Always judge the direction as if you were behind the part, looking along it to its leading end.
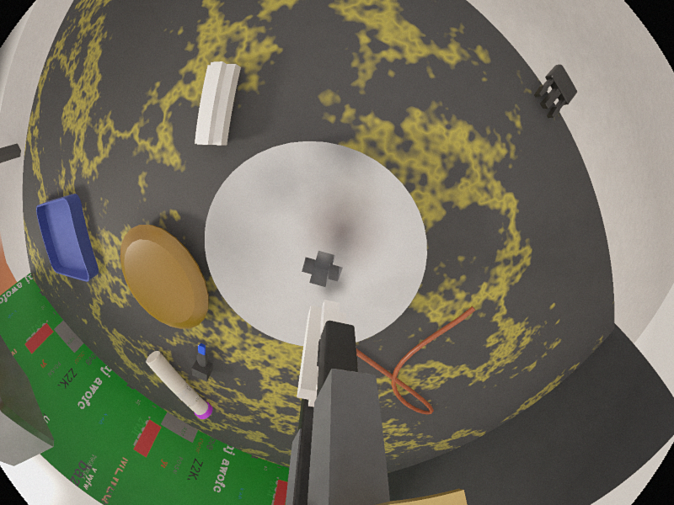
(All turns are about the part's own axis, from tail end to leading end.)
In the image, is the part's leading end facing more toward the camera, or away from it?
away

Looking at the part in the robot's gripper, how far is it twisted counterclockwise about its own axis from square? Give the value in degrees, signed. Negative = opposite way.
0
